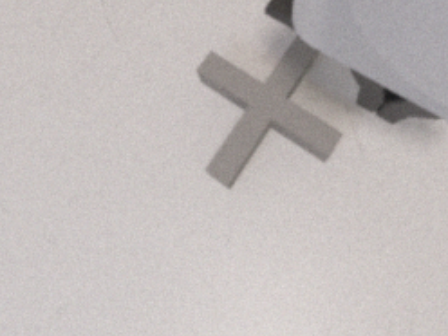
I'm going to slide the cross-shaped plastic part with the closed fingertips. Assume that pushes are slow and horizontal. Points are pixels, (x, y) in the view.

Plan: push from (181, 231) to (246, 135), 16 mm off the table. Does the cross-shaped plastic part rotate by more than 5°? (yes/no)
no

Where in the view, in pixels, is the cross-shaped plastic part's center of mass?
(267, 106)

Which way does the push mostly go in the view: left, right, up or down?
up
